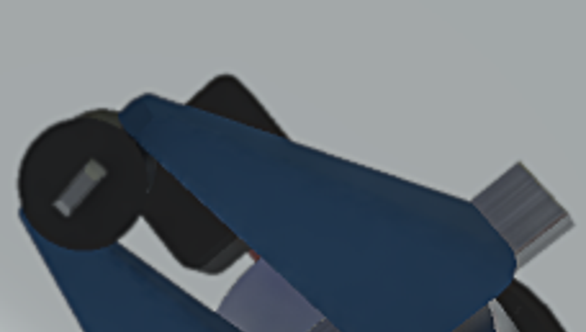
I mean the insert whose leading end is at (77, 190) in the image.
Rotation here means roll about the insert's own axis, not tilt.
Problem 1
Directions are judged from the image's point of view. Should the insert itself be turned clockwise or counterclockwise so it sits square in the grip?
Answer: Clockwise

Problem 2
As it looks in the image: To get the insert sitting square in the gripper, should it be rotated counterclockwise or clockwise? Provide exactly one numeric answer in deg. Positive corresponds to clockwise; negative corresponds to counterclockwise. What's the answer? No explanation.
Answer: 7

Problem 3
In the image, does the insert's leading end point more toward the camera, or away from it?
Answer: Toward
